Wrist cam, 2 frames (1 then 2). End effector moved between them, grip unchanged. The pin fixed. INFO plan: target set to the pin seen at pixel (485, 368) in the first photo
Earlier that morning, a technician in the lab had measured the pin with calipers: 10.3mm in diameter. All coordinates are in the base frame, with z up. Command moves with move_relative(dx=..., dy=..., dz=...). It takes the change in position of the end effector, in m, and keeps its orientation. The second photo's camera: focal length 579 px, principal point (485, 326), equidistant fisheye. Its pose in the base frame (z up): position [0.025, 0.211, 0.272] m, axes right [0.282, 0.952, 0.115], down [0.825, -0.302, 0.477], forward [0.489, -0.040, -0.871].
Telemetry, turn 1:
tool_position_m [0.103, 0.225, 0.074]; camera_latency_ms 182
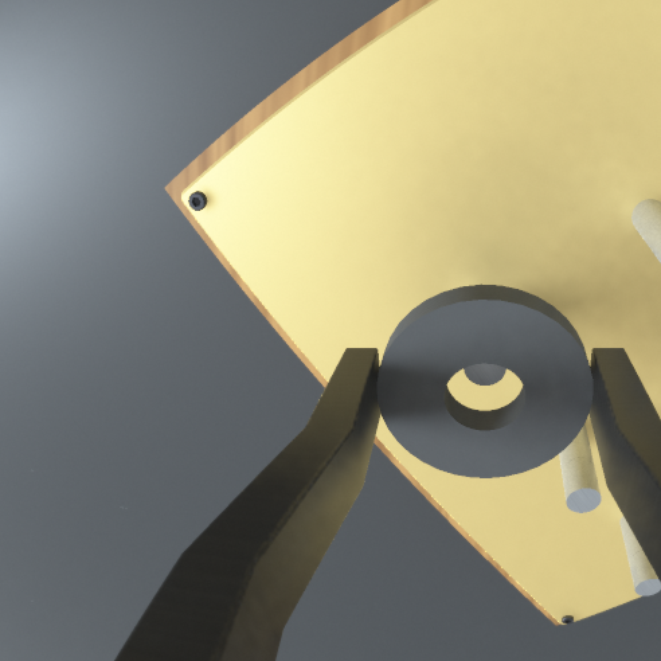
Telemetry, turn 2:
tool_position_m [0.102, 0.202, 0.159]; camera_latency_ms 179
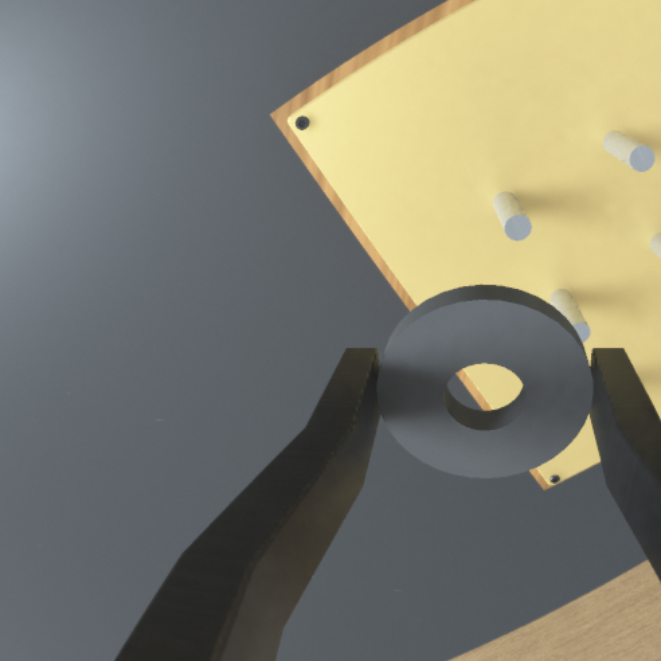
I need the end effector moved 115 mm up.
move_relative(dx=0.000, dy=0.000, dz=0.115)

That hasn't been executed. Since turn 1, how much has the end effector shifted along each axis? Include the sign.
[-0.001, -0.023, 0.085]
